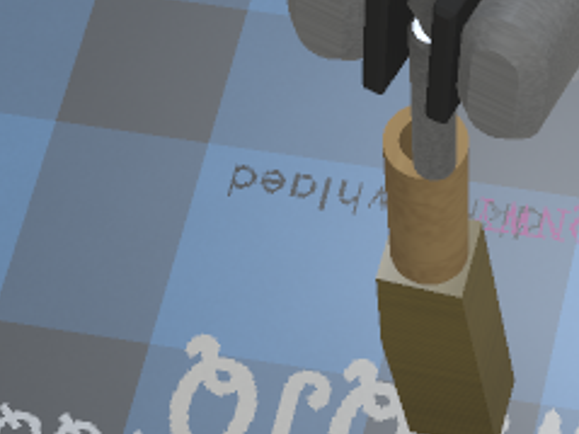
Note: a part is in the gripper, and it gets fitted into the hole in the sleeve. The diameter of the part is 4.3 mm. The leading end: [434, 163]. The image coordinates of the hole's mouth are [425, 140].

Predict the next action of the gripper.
Shift the part 1 mm left and 3 mm away from the camera. Then guide it straight in.
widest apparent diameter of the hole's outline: 53 px
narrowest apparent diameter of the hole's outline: 46 px
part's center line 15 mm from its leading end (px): [433, 81]
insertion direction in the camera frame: [-0.08, 0.36, 0.93]
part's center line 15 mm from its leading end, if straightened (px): [432, 84]
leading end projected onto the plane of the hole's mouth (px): [434, 171]
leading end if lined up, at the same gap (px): [425, 132]
